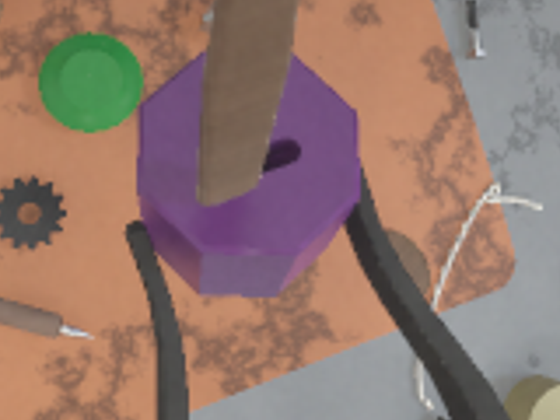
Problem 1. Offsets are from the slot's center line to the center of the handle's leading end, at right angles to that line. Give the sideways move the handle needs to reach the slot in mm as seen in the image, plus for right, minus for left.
+6.2 mm

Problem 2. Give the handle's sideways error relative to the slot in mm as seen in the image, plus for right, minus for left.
-6.2 mm

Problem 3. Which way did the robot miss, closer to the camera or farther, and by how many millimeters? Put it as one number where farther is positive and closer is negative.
-10.5 mm
